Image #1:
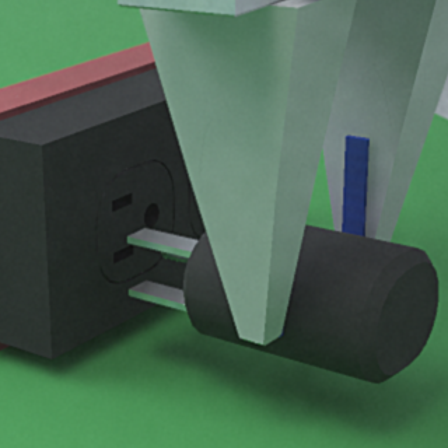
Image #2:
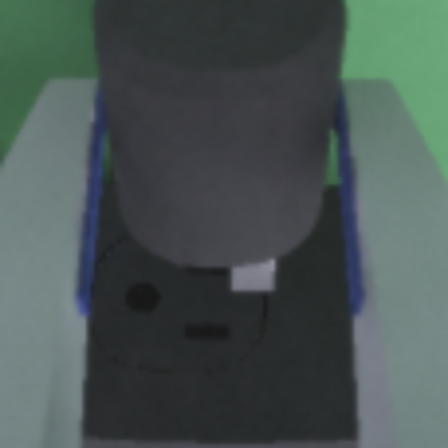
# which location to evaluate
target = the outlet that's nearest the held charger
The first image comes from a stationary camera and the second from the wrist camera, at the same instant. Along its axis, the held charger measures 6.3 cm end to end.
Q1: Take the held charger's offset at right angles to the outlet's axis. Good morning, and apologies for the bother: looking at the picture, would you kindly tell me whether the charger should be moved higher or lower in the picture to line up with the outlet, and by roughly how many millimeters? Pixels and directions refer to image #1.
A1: Higher, by 6.6 mm
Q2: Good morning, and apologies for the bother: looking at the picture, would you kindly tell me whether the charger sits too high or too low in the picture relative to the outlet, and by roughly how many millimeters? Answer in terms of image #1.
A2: Too low, by 6.6 mm
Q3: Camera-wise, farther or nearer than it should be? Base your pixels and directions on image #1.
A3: Nearer
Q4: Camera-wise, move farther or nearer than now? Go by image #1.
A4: Farther
